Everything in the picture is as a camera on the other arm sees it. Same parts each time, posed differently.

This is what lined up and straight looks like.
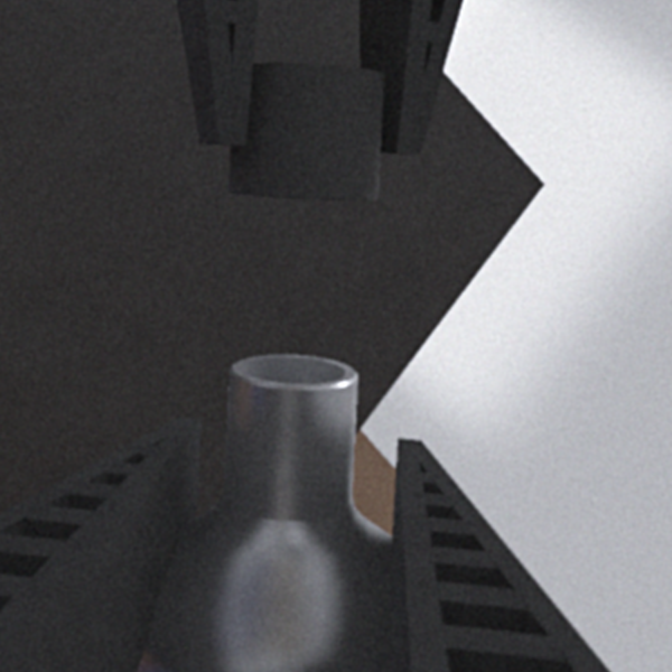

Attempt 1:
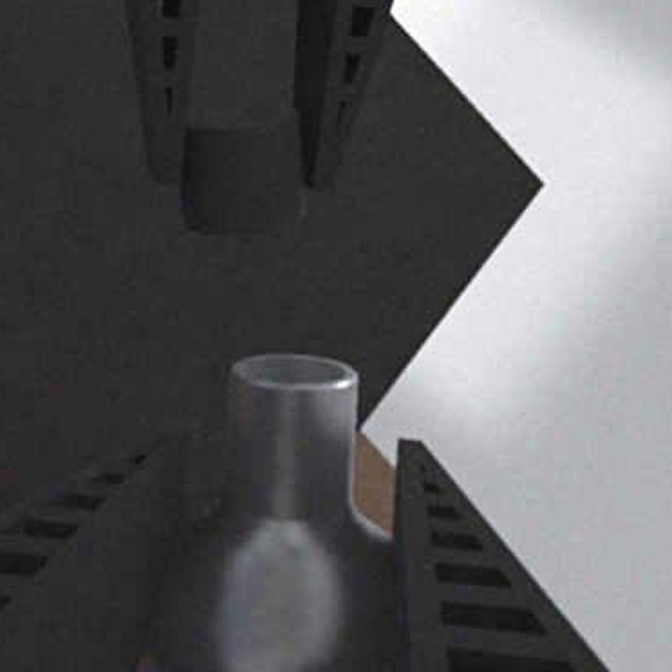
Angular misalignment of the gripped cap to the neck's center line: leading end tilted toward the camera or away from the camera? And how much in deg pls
Away, 12 degrees
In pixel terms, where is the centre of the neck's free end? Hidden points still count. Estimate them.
(294, 369)
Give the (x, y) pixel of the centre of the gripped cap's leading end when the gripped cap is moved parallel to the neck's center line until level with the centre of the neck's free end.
(238, 326)

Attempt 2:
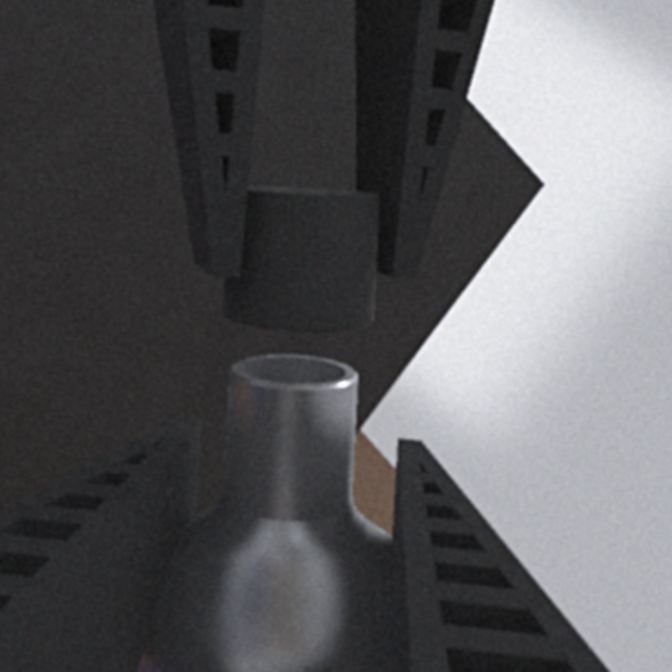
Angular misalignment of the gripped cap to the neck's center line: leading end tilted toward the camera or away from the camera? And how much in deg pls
0 degrees
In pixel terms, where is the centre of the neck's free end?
(294, 369)
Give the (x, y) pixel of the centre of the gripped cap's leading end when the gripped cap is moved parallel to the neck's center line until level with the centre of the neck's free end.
(295, 369)

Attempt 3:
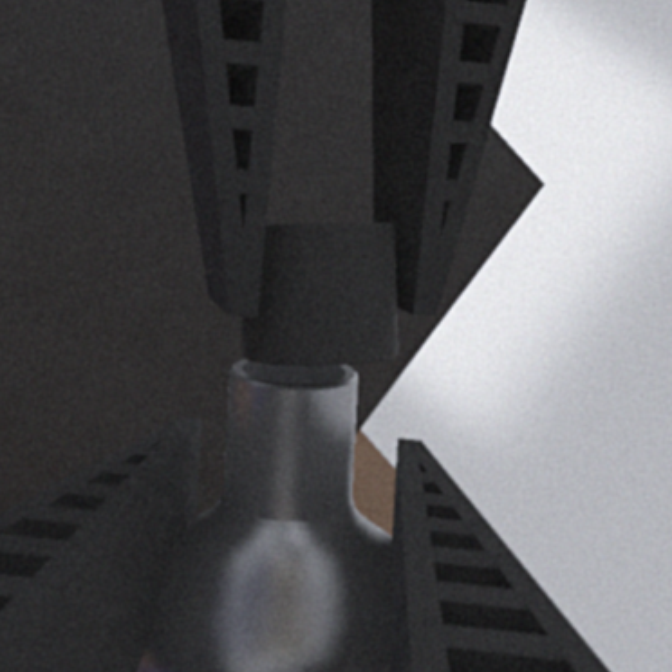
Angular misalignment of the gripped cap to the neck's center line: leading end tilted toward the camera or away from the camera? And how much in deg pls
Toward, 6 degrees
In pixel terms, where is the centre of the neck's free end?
(294, 369)
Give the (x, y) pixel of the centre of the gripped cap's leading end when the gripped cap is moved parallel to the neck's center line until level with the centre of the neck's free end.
(318, 376)

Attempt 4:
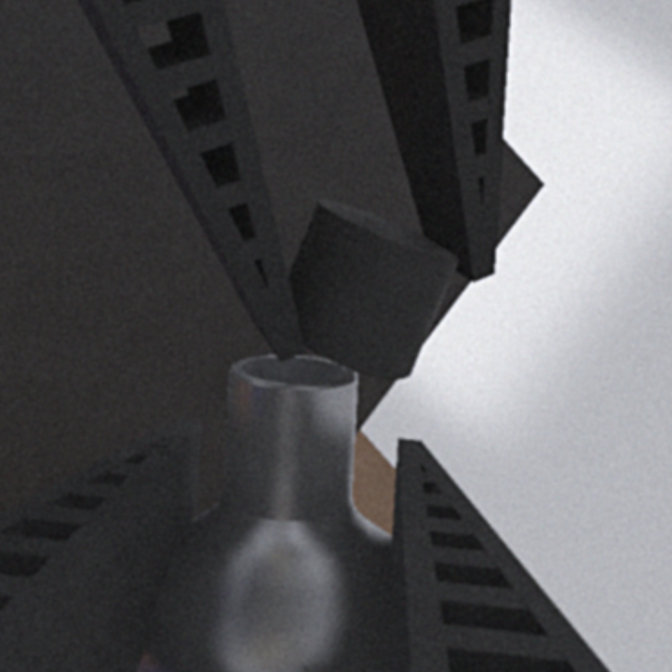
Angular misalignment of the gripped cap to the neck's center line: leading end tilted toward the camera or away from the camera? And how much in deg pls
Away, 4 degrees
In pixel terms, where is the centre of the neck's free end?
(294, 369)
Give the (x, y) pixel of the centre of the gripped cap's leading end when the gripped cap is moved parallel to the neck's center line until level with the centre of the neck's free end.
(340, 368)

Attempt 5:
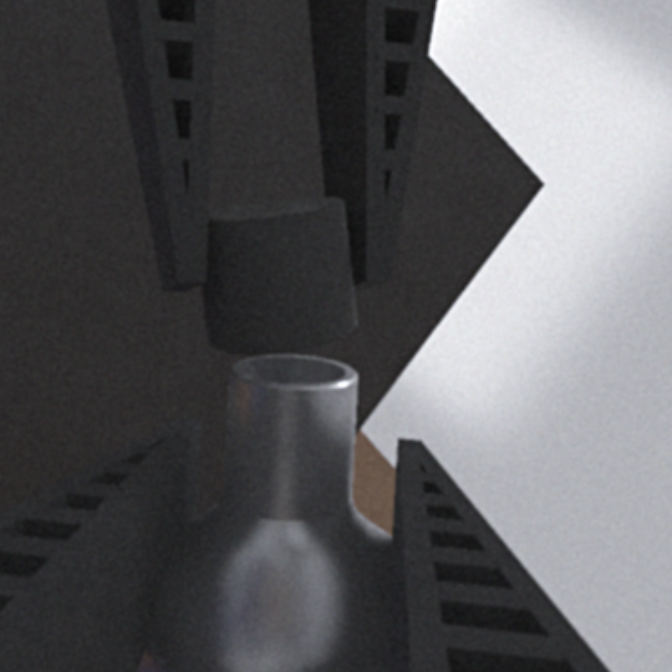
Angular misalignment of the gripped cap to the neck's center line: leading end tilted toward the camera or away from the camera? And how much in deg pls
Away, 3 degrees
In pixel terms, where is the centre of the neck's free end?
(294, 369)
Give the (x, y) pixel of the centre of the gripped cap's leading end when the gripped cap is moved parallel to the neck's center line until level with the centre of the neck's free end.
(280, 367)

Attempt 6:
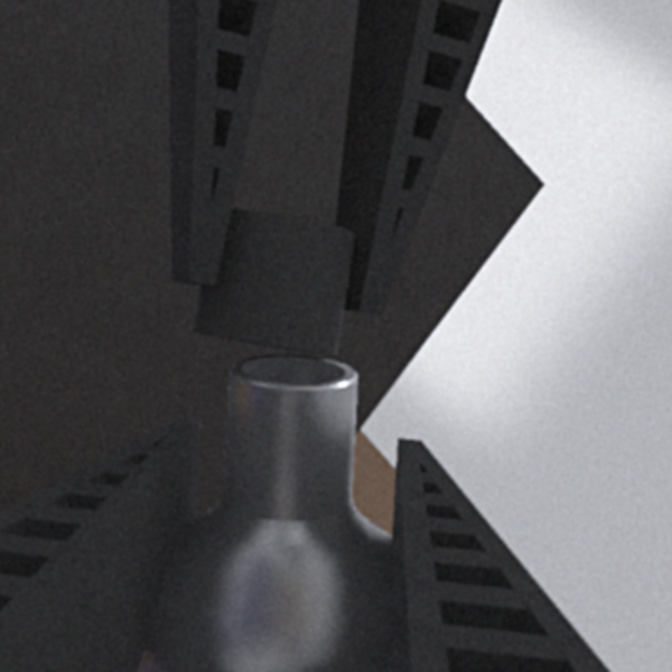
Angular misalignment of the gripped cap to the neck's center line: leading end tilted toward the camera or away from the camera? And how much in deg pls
Toward, 11 degrees
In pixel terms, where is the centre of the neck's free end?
(294, 369)
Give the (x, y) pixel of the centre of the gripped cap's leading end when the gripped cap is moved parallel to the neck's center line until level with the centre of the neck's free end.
(263, 360)

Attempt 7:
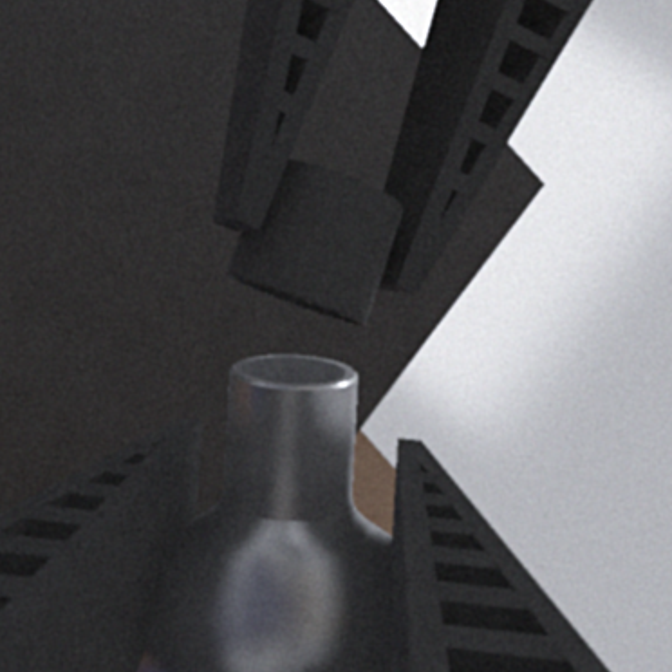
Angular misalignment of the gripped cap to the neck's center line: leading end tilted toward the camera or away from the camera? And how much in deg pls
Toward, 13 degrees
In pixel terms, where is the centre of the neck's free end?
(294, 369)
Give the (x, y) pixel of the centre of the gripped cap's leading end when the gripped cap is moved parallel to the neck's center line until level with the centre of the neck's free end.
(291, 365)
